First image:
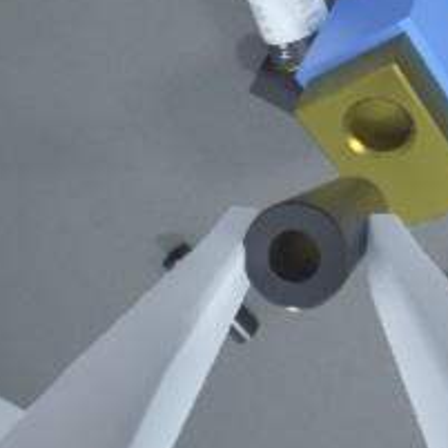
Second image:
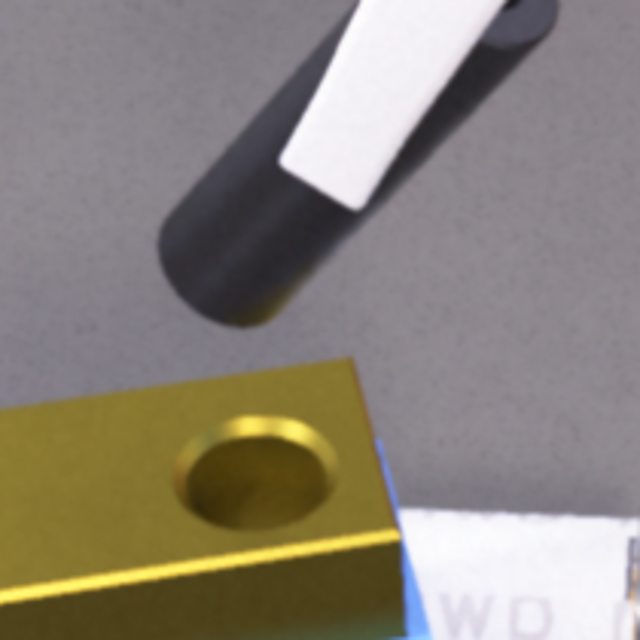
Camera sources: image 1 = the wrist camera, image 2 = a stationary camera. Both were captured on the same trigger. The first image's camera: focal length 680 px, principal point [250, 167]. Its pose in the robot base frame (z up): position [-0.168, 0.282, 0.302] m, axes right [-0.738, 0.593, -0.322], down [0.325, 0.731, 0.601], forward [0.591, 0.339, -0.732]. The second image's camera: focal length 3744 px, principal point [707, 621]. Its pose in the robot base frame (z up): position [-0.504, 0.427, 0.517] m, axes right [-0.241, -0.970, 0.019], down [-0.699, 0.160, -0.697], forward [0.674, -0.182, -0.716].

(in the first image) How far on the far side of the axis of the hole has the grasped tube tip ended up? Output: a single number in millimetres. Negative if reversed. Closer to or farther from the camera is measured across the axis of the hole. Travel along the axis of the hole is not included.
2
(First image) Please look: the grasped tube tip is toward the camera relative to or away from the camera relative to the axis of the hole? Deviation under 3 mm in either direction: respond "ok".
ok
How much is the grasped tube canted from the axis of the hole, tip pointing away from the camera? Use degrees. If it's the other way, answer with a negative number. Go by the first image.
34
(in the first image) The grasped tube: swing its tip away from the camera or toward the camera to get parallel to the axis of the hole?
toward
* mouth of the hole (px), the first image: [378, 129]
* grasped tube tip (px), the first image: [351, 210]
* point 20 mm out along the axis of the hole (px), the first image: [367, 162]
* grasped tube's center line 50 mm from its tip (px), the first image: [323, 233]
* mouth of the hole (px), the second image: [255, 473]
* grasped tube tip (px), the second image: [224, 263]
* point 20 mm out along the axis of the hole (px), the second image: [247, 381]
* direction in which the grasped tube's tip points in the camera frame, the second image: [-0.54, 0.41, 0.73]
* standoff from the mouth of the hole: 43 mm
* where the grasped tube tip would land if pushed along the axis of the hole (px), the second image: [244, 468]
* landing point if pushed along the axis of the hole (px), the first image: [377, 134]
